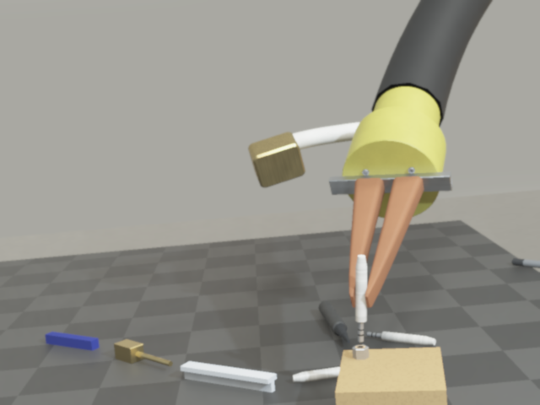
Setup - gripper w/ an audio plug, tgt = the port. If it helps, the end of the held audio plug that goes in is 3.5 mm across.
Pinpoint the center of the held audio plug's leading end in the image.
(360, 341)
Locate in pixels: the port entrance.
(360, 347)
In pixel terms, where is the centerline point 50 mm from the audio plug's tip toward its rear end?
(361, 265)
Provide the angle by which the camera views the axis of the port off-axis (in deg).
71 degrees
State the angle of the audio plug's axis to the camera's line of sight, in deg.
69 degrees
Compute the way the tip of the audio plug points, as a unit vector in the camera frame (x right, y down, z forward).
[0.02, 0.98, 0.21]
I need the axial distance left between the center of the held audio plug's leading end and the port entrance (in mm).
3 mm
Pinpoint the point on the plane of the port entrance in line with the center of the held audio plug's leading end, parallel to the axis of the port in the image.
(361, 345)
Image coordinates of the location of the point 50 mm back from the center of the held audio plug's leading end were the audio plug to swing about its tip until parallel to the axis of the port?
(355, 264)
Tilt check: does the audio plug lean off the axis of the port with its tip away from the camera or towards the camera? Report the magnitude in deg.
Away, 3 degrees
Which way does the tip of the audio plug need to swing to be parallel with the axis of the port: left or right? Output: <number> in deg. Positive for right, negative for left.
+4
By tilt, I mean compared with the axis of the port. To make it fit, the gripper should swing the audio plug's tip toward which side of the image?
Right
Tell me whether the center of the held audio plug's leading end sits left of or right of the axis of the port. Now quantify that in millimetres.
Right, 1 mm
